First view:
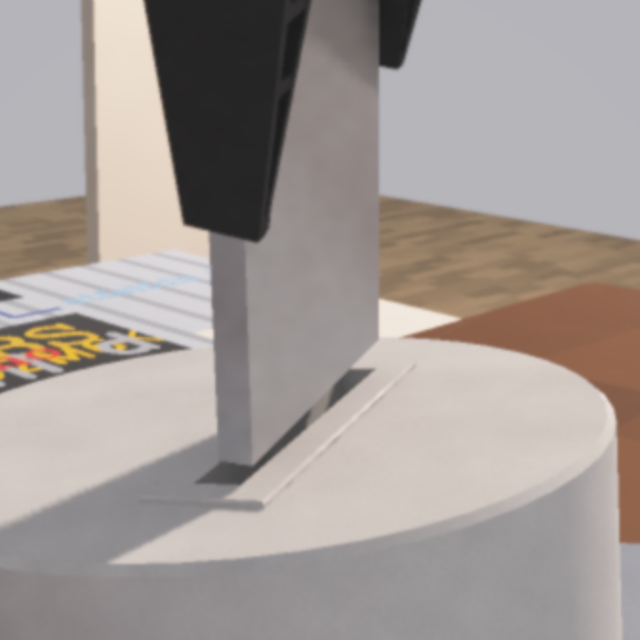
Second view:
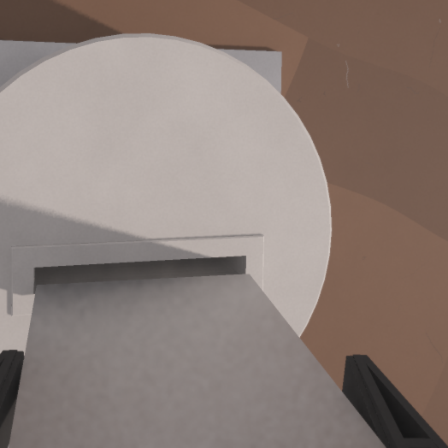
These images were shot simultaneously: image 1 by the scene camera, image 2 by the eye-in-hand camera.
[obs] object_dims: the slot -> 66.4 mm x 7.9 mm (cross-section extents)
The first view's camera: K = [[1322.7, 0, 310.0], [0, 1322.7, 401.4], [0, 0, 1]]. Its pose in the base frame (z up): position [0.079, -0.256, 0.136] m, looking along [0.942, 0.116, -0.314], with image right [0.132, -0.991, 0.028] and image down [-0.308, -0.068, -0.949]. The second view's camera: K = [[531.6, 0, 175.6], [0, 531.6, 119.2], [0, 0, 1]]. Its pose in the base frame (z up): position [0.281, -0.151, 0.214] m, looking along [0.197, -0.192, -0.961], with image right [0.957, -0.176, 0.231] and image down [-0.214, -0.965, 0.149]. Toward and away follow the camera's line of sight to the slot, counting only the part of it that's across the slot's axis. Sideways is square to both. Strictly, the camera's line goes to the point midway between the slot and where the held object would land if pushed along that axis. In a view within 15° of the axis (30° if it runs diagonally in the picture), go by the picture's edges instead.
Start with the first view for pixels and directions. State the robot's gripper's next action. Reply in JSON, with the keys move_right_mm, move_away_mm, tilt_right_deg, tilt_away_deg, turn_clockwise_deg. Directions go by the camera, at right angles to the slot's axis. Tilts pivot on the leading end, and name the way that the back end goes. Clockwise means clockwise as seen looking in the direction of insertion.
{"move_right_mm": -2.5, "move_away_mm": 1.3, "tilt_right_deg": -4, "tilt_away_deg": 5, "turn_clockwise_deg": 0}
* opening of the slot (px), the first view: [296, 419]
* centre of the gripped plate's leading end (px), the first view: [308, 394]
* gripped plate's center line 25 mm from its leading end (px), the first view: [305, 252]
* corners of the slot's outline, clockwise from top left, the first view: [193, 483], [338, 368], [376, 368], [241, 485]
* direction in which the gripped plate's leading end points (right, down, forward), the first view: [0.02, 0.94, 0.35]
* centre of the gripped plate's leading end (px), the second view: [146, 287]
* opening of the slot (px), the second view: [144, 273]
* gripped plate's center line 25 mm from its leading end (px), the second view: [159, 329]
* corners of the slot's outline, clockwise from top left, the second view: [33, 267], [246, 255], [245, 279], [33, 294]
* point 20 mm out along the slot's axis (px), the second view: [157, 296]
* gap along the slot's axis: 5 mm
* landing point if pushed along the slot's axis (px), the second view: [144, 282]
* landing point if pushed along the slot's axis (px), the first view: [310, 419]

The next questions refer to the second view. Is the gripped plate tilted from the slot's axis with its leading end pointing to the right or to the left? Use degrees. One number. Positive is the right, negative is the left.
5

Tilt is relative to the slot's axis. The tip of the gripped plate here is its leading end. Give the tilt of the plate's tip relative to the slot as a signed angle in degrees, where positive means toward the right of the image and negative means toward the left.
+5°
